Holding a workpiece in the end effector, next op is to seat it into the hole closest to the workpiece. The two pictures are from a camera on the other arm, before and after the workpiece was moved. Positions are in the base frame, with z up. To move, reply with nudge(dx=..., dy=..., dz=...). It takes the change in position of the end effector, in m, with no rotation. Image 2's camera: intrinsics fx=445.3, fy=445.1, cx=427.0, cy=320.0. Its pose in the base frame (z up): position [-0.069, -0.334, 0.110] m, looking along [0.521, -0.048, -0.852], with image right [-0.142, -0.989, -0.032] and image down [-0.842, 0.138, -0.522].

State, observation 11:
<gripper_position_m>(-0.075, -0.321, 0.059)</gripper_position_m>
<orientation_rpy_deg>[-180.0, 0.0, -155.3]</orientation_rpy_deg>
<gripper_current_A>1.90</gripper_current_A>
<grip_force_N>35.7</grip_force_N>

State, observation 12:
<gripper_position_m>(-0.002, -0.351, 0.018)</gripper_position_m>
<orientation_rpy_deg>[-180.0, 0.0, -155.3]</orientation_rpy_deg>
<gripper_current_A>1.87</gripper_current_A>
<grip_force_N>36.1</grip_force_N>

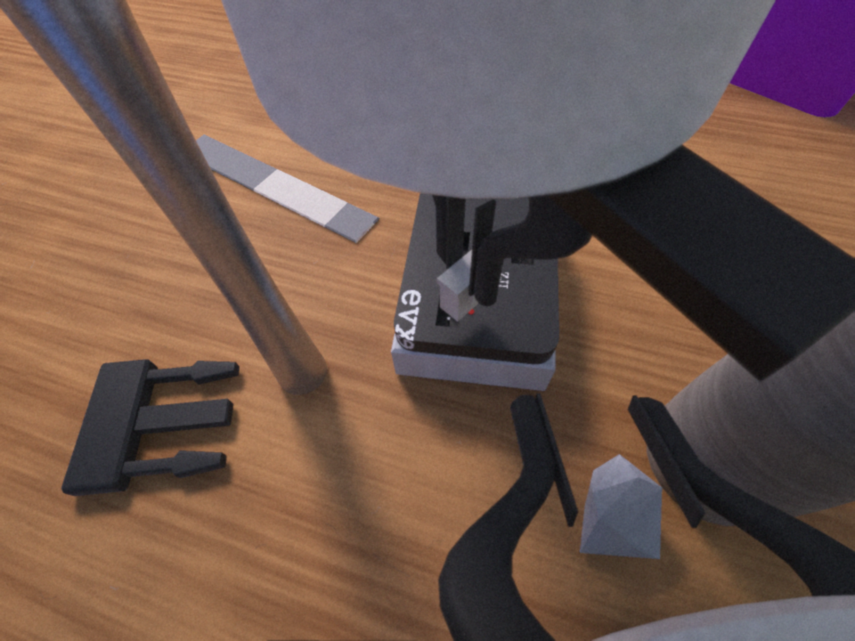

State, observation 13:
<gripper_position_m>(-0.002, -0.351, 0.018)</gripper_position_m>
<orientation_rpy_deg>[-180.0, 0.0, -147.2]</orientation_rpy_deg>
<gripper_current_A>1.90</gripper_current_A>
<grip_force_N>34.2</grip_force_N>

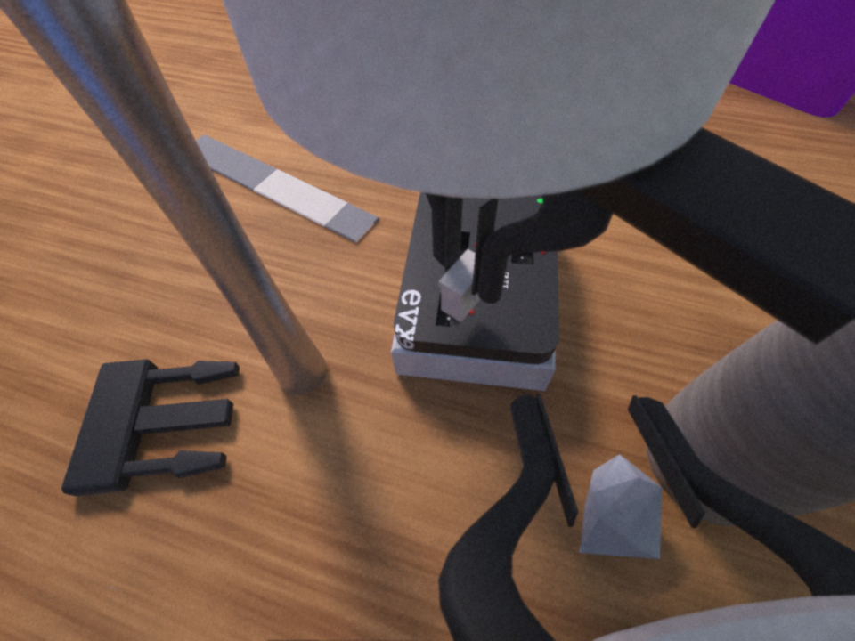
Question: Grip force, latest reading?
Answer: 34.2 N
